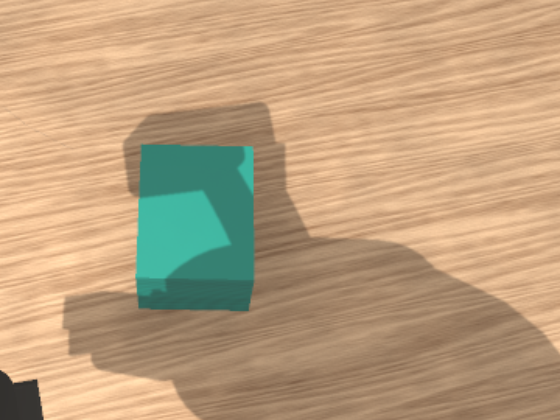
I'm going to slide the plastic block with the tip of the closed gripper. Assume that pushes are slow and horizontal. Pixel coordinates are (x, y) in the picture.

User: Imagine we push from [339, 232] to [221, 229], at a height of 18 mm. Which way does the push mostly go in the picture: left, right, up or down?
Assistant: left

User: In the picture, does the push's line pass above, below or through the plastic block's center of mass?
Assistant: Through it

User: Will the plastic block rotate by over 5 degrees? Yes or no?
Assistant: No
